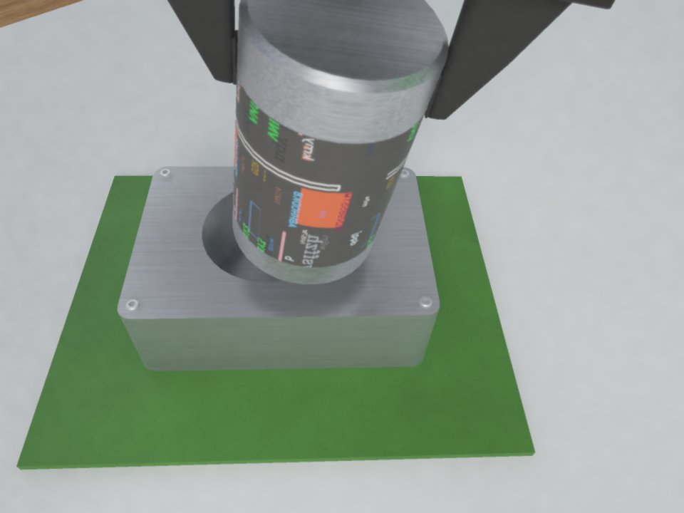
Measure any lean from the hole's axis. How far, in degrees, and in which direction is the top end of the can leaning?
8° to the right
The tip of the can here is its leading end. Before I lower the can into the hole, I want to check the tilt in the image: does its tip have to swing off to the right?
Yes
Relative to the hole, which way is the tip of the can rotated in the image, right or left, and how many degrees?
Left, 8 degrees
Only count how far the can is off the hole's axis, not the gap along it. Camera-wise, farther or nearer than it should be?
Nearer
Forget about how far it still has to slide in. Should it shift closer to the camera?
No
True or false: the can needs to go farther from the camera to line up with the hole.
True
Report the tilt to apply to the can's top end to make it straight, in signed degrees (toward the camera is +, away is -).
-6°
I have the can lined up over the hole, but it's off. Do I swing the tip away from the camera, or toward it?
Toward the camera.
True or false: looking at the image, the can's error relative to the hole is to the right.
True
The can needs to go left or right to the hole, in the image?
Left
